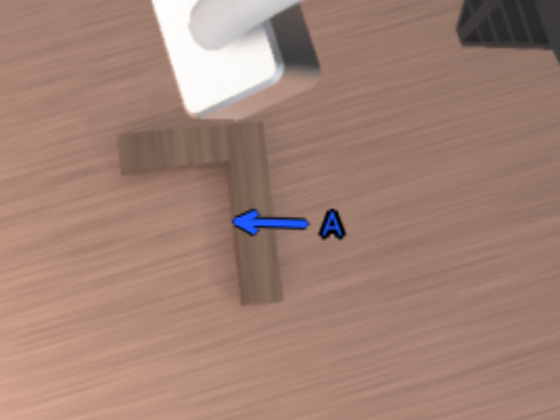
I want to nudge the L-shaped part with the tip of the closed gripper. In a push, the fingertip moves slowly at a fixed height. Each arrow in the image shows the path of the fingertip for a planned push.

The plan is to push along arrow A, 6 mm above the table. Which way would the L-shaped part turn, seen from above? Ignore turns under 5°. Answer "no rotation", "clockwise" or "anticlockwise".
clockwise
